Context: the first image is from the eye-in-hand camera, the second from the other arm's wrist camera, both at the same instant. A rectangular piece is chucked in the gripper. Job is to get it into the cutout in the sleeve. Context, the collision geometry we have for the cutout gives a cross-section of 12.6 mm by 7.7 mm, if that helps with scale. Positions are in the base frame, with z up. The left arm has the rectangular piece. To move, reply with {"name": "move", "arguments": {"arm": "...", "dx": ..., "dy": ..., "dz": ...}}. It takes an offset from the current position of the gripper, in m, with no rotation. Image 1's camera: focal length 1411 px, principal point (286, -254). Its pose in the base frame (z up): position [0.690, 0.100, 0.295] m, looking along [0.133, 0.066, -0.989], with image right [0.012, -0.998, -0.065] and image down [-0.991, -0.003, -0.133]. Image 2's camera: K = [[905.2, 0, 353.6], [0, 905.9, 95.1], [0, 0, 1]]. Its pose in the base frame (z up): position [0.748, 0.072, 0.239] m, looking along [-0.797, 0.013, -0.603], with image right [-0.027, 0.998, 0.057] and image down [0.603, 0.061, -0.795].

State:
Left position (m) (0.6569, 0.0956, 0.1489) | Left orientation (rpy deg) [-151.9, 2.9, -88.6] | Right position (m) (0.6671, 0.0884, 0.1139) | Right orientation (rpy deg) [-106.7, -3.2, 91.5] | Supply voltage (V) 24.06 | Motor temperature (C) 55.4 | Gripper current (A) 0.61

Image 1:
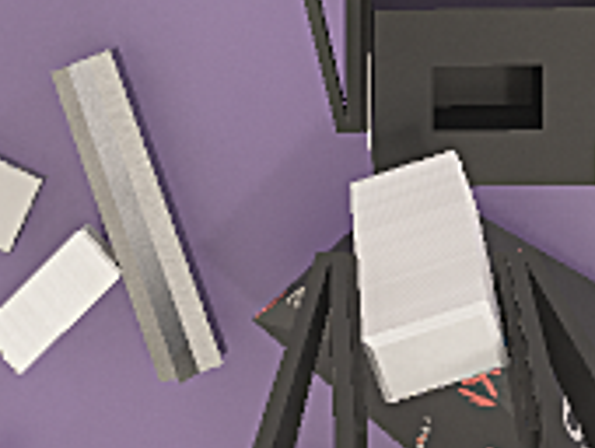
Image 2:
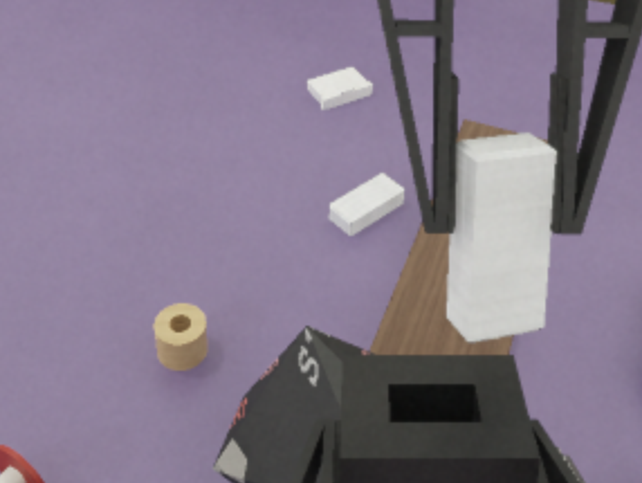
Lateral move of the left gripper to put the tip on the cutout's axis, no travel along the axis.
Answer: {"name": "move", "arguments": {"arm": "left", "dx": 0.0077, "dy": -0.0091, "dz": 0.0015}}
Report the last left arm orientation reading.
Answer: [-151.9, 2.9, -88.6]
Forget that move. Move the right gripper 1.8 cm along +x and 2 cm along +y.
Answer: {"name": "move", "arguments": {"arm": "right", "dx": 0.0180, "dy": 0.0200, "dz": 0.0000}}
